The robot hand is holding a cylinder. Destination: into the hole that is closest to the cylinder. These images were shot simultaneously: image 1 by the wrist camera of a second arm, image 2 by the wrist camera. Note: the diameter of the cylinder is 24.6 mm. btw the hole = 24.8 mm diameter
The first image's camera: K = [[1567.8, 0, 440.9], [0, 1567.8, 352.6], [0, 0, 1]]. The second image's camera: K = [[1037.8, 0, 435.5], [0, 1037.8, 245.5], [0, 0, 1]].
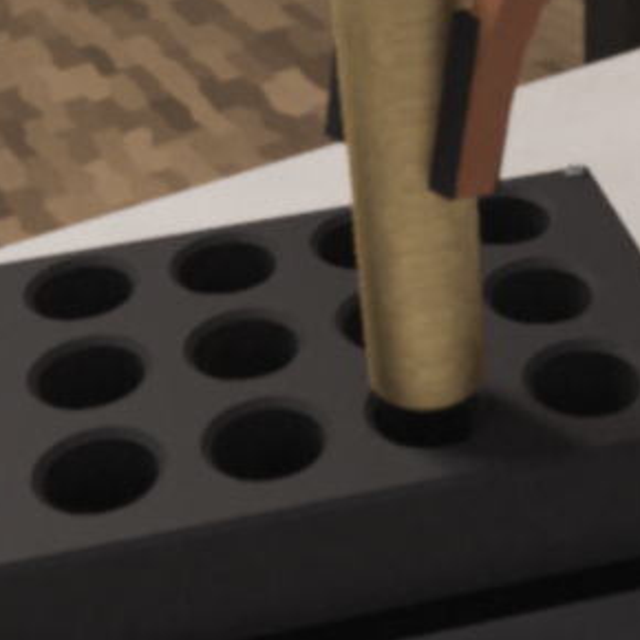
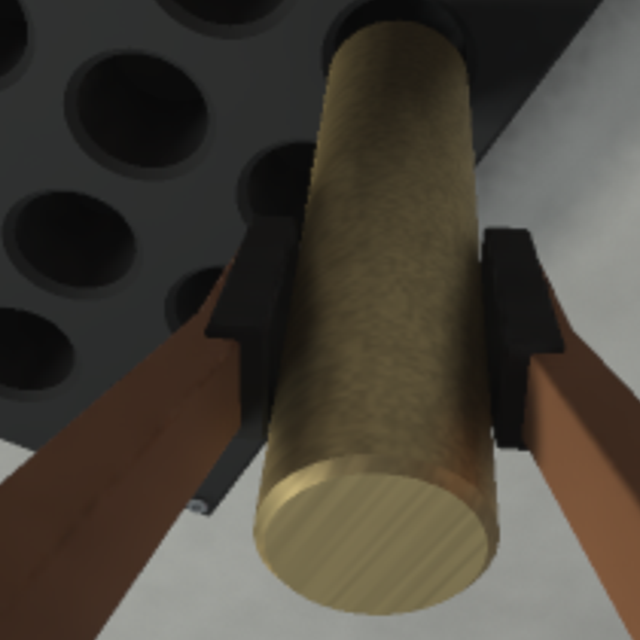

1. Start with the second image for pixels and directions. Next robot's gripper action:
It's lined up and straight, so guide it straight in.
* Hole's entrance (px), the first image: [429, 406]
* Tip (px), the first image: [427, 377]
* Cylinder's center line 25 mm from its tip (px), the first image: [420, 280]
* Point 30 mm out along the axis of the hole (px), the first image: [420, 292]
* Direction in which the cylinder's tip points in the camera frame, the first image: [0.05, 0.80, 0.59]
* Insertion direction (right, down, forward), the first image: [0.05, 0.80, 0.59]
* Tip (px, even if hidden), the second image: [398, 82]
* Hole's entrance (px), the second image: [399, 62]
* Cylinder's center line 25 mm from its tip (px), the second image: [395, 156]
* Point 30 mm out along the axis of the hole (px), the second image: [395, 146]
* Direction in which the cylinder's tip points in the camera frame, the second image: [-0.01, -0.59, 0.81]
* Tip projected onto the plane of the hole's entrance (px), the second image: [399, 62]
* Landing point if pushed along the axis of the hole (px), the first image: [429, 406]
